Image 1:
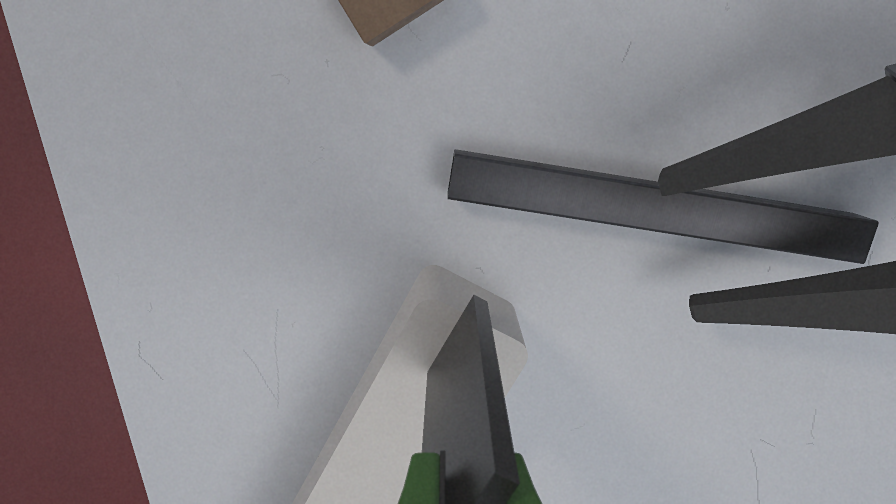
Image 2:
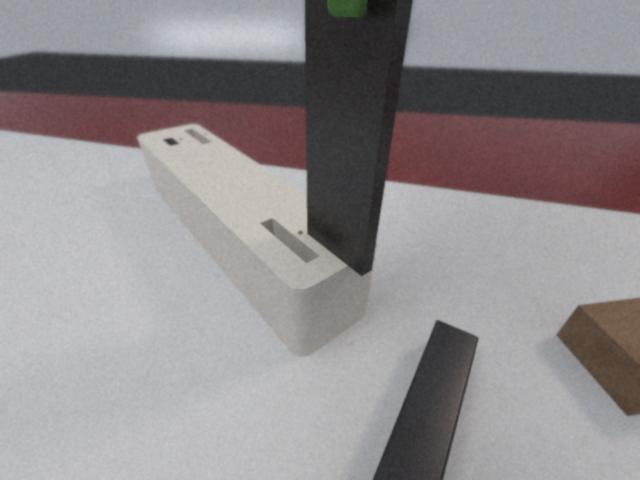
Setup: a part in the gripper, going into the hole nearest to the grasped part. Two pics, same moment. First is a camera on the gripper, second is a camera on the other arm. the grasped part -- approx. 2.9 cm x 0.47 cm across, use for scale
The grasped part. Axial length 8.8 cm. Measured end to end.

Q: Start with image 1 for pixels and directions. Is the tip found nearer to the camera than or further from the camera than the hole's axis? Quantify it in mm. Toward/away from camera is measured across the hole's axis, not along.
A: 19.3 mm nearer

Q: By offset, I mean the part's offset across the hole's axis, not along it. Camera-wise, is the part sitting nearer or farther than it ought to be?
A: nearer

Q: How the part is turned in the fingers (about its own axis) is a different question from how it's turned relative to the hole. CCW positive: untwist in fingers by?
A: +29°

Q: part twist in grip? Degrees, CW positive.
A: +29°

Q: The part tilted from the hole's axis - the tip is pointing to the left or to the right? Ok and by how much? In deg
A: 0°
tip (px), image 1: [456, 337]
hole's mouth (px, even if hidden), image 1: [456, 394]
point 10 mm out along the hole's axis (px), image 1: [457, 410]
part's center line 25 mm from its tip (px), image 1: [458, 374]
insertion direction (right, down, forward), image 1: [0.00, -0.26, 0.96]
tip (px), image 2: [337, 251]
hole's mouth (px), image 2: [287, 238]
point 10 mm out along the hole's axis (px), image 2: [286, 215]
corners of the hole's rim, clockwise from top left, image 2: [259, 223], [272, 217], [320, 256], [306, 263]
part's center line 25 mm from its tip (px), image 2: [341, 188]
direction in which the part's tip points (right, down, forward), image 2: [-0.01, 0.79, 0.61]
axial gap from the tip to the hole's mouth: 0.1 mm
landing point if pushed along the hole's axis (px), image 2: [337, 251]
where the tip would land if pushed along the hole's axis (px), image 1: [456, 336]
